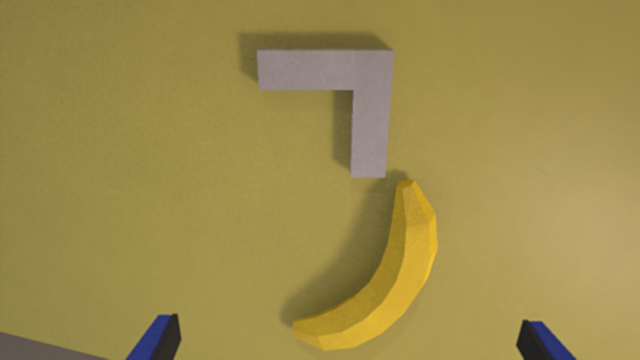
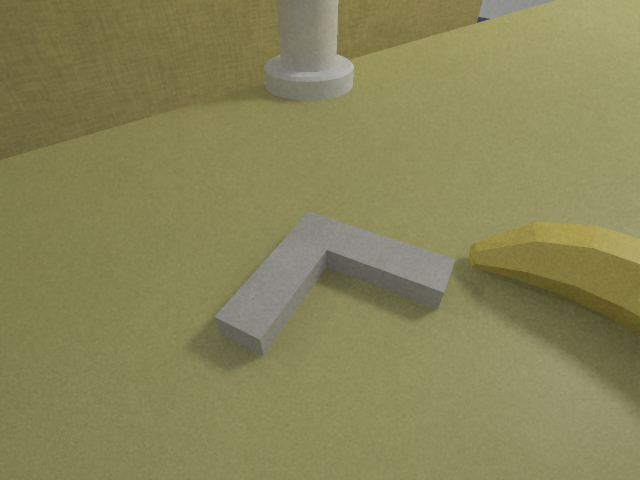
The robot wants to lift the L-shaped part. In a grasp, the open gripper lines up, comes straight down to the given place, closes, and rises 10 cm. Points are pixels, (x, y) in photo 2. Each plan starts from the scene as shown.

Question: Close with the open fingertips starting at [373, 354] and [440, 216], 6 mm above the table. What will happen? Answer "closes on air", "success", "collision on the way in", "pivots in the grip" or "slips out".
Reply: success

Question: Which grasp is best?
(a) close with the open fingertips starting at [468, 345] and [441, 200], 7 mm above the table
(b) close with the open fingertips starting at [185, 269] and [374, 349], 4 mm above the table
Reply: (b)

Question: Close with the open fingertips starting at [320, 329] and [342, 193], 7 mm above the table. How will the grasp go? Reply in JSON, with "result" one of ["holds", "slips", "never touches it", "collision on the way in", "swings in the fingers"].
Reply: {"result": "holds"}
